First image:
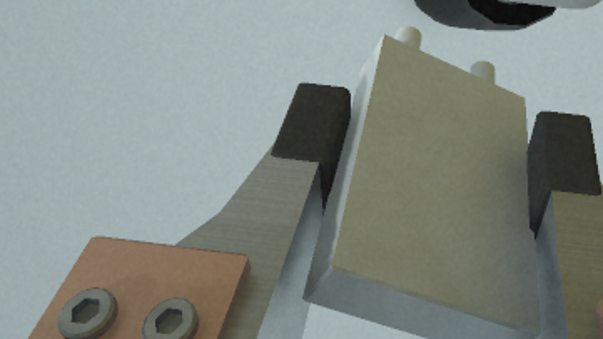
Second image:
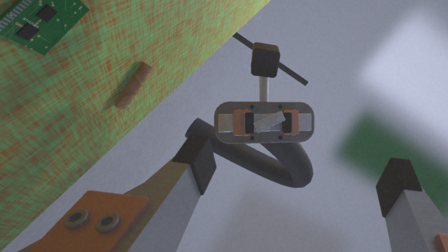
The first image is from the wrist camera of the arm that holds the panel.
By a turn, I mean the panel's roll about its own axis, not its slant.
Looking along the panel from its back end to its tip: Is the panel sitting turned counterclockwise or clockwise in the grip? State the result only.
Clockwise

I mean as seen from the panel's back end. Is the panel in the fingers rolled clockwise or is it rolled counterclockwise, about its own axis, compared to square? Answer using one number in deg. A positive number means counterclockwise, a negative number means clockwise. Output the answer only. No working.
-24

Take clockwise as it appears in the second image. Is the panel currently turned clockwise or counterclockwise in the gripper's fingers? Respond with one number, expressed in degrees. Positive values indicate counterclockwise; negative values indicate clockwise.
24
